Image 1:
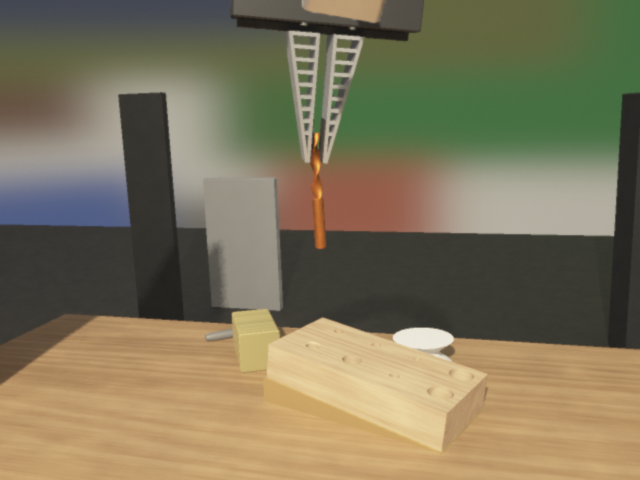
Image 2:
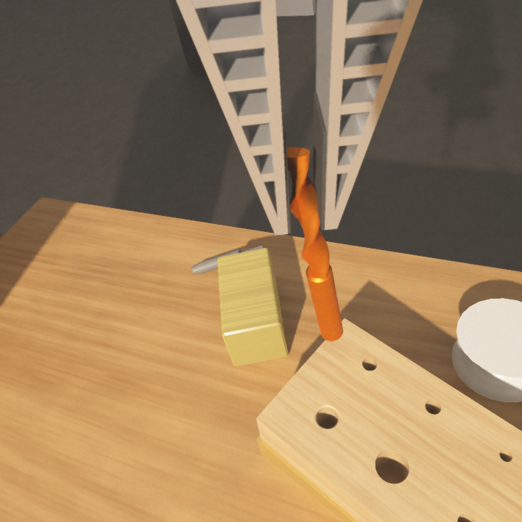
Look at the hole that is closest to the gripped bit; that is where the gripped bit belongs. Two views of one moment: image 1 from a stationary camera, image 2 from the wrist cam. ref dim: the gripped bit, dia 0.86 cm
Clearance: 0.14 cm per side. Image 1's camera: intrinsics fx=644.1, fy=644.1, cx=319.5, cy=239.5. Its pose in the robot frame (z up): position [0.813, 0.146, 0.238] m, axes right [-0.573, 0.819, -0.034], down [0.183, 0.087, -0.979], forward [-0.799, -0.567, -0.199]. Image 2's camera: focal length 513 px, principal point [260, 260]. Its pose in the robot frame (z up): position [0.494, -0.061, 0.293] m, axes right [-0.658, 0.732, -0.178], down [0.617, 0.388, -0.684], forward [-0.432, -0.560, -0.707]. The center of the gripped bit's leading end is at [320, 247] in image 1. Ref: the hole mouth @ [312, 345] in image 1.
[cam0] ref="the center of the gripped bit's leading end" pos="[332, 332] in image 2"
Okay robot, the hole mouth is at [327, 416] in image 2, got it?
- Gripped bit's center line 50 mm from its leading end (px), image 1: [317, 185]
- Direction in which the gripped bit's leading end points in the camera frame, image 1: [0.06, 0.95, 0.30]
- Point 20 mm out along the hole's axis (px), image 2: [328, 400]
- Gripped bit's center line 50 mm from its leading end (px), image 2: [314, 251]
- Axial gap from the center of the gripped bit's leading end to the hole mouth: 84.4 mm
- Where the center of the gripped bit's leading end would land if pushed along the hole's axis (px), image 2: [327, 418]
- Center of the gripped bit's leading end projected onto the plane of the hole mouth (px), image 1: [313, 345]

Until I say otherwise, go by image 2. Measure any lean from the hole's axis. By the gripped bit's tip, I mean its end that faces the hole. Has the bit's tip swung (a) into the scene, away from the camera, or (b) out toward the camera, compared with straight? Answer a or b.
a

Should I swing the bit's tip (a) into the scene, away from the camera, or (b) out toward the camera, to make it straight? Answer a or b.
b

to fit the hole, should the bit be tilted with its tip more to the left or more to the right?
left

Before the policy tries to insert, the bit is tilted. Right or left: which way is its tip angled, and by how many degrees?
Right, 8 degrees

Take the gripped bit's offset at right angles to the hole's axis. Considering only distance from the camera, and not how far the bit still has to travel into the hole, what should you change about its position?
Move it farther from the camera

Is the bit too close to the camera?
Yes.

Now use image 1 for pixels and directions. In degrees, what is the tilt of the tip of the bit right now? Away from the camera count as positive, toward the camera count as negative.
+2°

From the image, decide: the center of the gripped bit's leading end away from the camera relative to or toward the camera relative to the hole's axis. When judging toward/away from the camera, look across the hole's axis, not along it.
Toward

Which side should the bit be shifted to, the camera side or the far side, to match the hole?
The far side, 0.8 mm.
